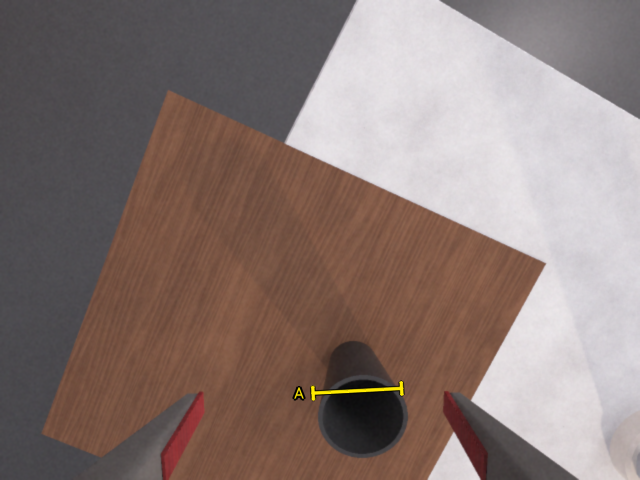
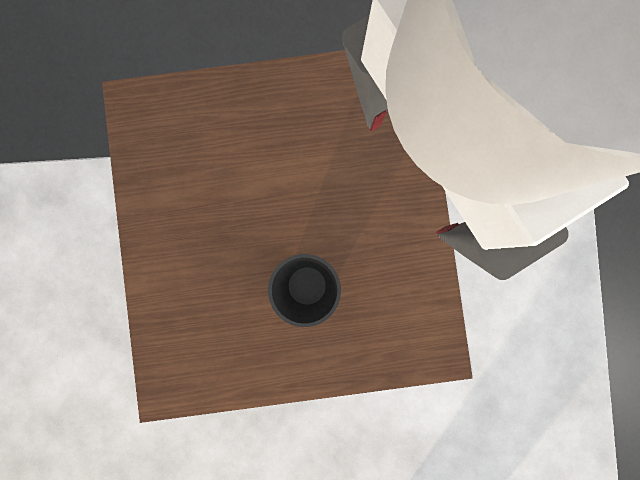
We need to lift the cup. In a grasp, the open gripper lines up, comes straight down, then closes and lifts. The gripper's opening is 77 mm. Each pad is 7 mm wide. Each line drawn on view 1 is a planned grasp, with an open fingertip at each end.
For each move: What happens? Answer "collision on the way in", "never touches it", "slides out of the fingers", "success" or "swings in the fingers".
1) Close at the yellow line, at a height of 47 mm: success
